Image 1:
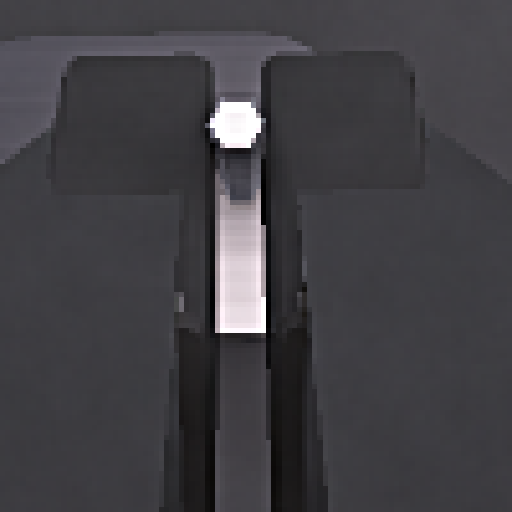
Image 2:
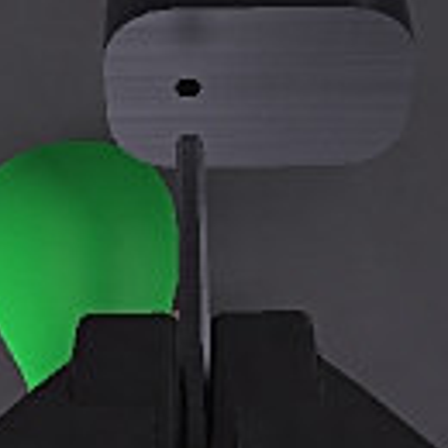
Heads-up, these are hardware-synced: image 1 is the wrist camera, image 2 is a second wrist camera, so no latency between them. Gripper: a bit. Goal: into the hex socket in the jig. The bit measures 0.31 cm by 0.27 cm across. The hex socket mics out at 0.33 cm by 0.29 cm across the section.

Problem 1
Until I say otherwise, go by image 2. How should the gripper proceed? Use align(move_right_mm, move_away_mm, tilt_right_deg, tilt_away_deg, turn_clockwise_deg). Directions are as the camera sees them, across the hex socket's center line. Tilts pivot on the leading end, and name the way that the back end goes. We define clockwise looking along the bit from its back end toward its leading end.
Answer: align(-0.1, 0.0, 0, 0, 0)
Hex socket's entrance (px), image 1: (243, 191)
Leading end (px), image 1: (242, 185)
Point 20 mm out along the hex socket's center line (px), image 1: (242, 176)
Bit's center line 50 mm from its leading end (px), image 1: (237, 129)
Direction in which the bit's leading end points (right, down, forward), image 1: [0.02, 0.12, 0.99]
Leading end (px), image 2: (189, 141)
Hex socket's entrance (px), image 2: (188, 87)
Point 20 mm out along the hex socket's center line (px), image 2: (190, 223)
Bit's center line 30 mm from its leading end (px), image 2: (194, 373)
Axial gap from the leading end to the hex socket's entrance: 8 mm
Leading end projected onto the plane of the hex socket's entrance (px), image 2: (188, 87)
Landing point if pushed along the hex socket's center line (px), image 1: (242, 192)
